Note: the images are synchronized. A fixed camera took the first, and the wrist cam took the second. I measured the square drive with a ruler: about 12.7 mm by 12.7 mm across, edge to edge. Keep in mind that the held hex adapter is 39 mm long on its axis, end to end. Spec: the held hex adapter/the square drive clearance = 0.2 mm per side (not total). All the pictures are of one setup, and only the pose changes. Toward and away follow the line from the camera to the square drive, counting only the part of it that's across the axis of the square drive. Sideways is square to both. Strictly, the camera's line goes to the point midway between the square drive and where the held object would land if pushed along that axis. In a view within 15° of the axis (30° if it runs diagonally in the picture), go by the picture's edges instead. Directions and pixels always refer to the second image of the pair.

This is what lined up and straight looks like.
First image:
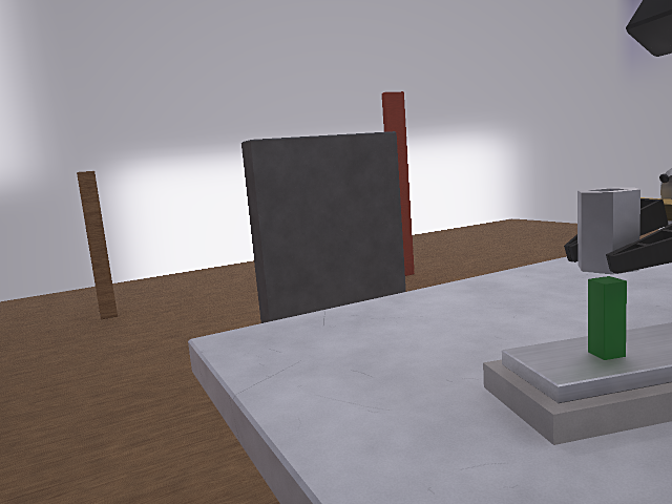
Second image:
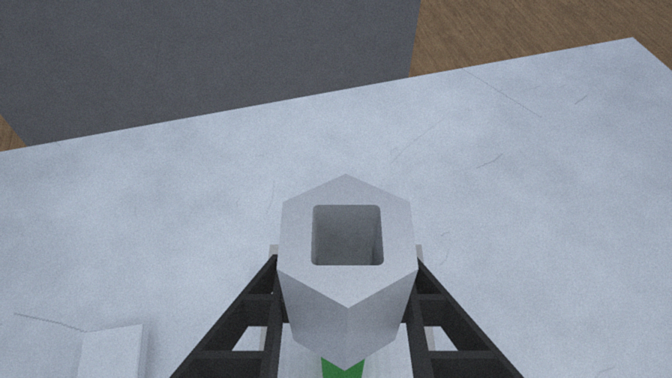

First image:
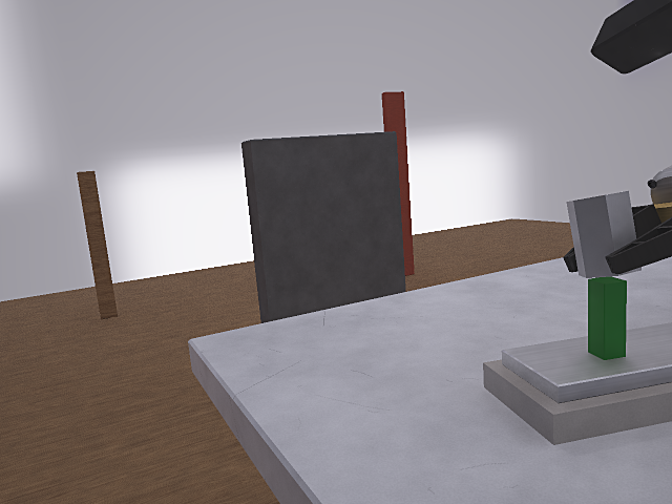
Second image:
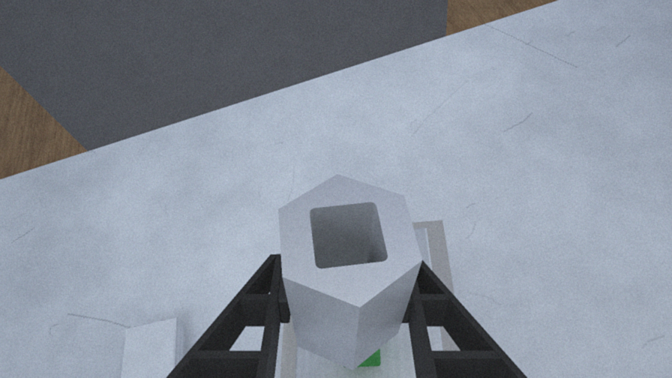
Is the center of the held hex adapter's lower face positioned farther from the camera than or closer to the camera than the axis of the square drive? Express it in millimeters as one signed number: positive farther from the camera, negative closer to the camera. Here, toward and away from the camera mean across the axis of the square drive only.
-1.5
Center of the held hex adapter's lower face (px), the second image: (344, 312)
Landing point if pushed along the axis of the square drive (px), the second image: (346, 316)

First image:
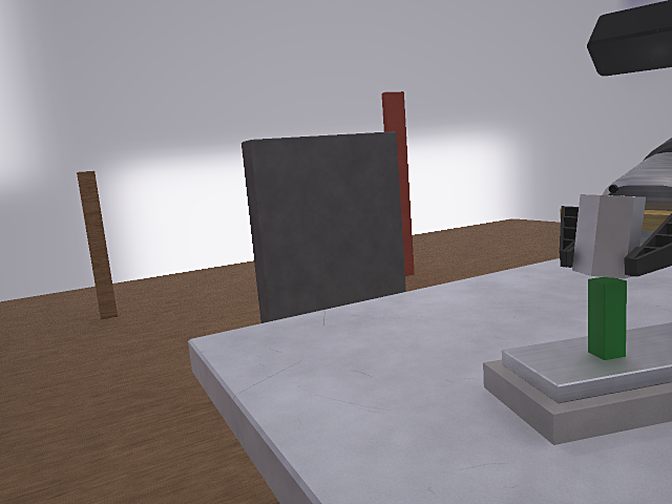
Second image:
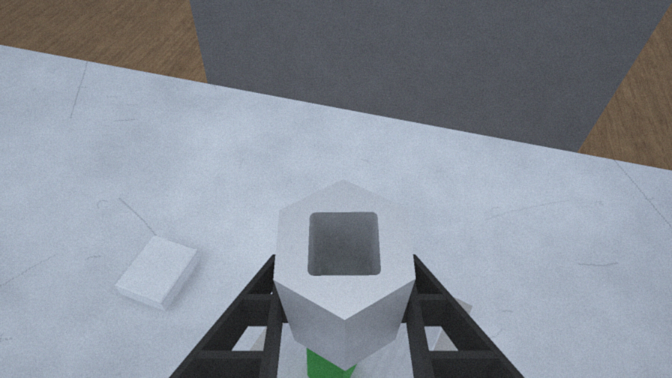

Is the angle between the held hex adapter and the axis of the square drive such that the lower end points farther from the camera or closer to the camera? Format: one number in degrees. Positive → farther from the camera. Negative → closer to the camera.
7.0

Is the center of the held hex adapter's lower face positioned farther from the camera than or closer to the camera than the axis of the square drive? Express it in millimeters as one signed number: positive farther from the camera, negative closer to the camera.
0.2
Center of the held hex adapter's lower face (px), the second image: (344, 311)
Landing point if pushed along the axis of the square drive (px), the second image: (343, 317)

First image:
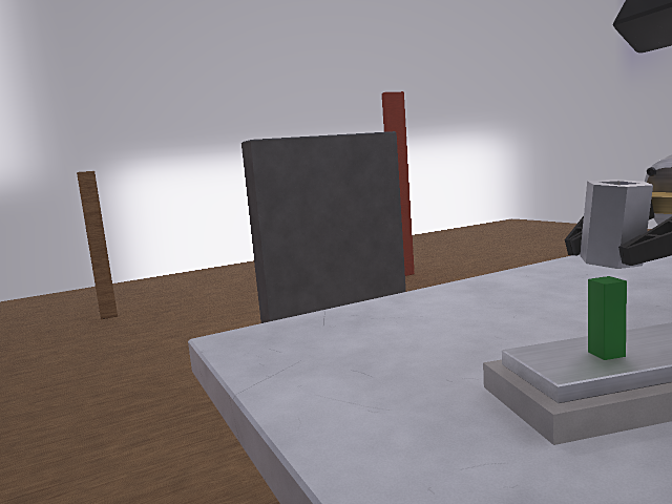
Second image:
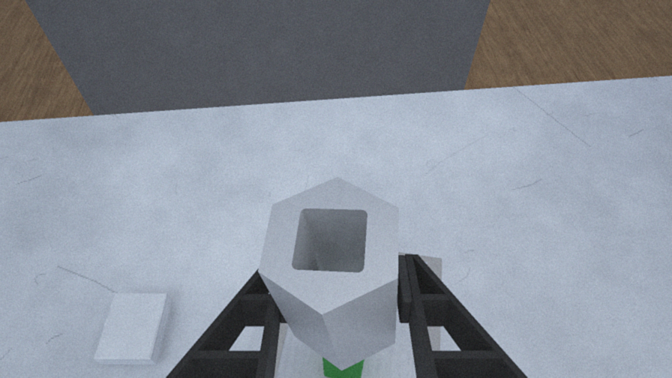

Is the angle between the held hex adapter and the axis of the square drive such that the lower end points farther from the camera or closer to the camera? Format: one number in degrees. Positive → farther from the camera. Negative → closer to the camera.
1.8

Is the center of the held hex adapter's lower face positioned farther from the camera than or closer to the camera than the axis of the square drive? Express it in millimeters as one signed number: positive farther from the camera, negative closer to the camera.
-1.5
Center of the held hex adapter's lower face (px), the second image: (346, 312)
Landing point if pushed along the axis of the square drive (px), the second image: (346, 325)
